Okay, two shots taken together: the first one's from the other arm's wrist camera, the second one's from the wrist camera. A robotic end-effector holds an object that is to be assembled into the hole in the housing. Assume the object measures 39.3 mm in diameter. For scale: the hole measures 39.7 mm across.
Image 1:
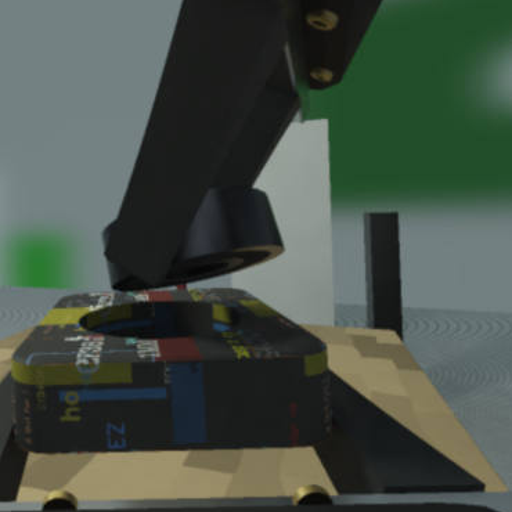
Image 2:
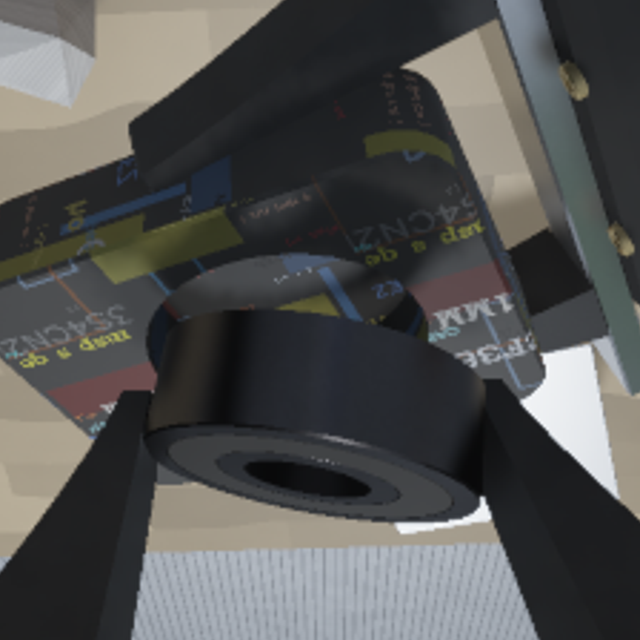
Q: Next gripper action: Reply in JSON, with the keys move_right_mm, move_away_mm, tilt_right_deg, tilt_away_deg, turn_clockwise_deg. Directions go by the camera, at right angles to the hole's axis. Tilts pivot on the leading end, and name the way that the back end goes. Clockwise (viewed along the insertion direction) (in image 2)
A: {"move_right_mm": -4.1, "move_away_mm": 10.5, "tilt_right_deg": 12, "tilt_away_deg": -14, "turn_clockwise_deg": 0}
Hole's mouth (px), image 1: [159, 316]
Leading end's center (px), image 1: [196, 271]
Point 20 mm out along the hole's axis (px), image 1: [155, 234]
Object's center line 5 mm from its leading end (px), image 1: [190, 250]
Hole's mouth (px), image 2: [286, 346]
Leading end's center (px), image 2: [320, 373]
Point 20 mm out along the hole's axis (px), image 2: [295, 483]
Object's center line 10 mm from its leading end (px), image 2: [309, 457]
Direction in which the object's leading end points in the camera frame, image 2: [0.18, -0.82, 0.54]
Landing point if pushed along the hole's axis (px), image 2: [313, 298]
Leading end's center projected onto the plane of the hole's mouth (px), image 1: [198, 322]
